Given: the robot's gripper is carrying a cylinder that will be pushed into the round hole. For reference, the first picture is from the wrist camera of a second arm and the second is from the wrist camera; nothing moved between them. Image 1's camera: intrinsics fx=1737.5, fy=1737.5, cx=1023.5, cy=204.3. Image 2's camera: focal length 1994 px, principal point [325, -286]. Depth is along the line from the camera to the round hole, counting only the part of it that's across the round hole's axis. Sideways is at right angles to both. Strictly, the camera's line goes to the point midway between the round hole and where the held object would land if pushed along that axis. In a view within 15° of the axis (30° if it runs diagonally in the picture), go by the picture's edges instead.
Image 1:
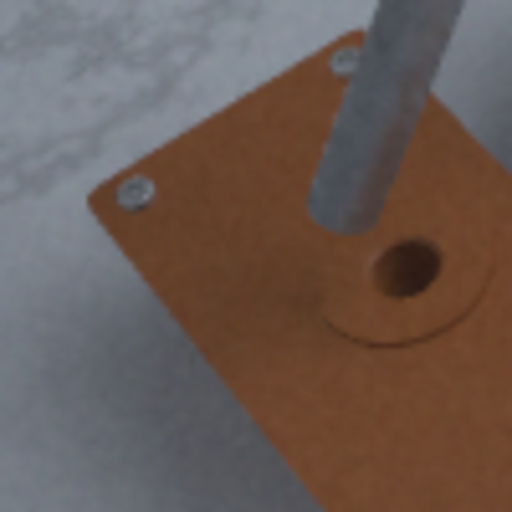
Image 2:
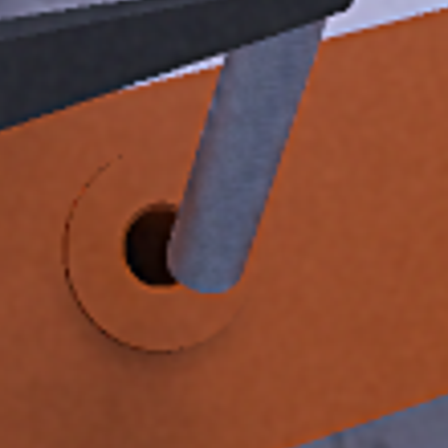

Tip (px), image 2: [205, 260]
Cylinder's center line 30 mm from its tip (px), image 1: [418, 10]
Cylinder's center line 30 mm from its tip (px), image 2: [271, 50]
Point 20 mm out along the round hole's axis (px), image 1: [349, 172]
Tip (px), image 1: [342, 210]
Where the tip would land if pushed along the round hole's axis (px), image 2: [165, 273]
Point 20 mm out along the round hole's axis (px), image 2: [217, 228]
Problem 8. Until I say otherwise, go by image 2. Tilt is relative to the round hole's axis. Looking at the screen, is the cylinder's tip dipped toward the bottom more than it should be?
Yes
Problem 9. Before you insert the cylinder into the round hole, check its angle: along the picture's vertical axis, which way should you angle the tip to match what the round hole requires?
Up
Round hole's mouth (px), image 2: [162, 247]
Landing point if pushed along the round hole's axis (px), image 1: [383, 277]
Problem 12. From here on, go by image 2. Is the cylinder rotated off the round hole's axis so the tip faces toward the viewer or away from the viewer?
Toward
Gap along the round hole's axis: 14.7 mm
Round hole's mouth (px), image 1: [403, 267]
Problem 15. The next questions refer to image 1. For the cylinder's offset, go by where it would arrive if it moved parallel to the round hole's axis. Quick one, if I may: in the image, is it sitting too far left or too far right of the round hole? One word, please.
left
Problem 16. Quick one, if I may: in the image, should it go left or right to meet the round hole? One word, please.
right
